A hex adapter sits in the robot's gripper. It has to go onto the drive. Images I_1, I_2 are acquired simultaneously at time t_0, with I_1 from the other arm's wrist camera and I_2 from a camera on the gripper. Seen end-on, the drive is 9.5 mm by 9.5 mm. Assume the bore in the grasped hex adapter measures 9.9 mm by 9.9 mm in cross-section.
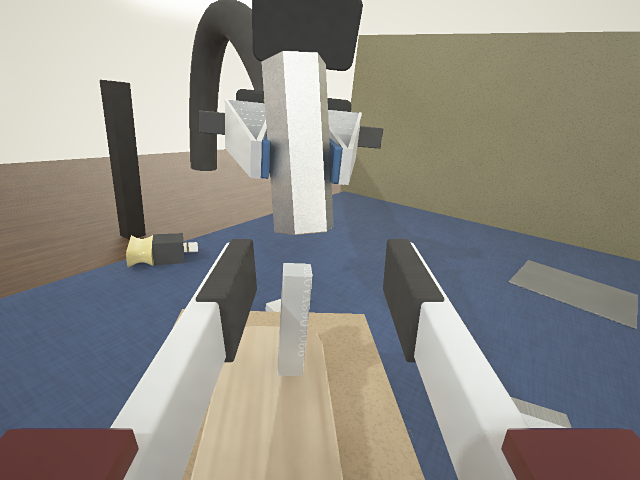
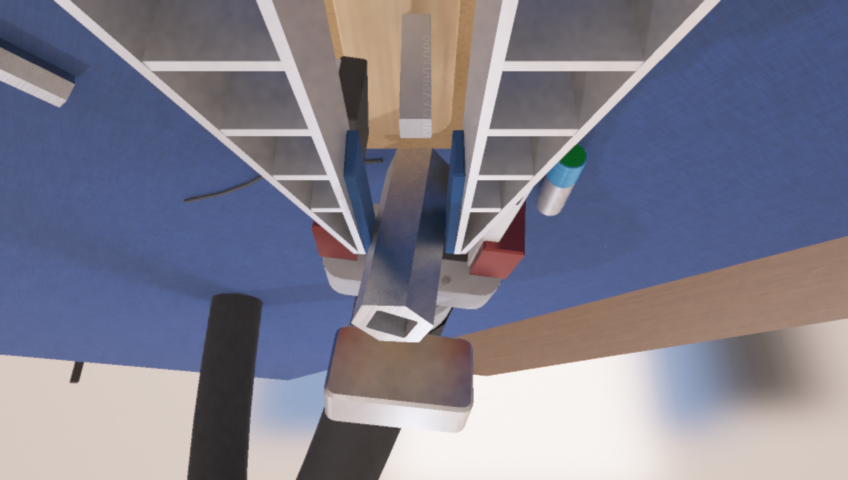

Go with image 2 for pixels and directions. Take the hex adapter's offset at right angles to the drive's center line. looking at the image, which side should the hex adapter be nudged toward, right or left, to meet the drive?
left
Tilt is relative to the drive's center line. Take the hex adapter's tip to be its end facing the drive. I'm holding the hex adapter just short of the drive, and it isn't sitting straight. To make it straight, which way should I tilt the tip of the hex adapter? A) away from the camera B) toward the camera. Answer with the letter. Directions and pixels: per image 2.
B
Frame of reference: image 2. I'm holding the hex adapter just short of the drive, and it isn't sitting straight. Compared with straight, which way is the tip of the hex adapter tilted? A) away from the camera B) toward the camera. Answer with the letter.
A
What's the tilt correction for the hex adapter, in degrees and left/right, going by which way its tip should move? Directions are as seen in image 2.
7° left
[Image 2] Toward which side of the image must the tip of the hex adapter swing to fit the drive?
Left
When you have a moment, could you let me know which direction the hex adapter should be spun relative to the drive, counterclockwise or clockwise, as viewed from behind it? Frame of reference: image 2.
Counterclockwise
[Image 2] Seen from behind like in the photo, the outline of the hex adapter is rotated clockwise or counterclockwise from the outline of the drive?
clockwise
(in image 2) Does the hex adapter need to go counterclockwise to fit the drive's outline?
Yes
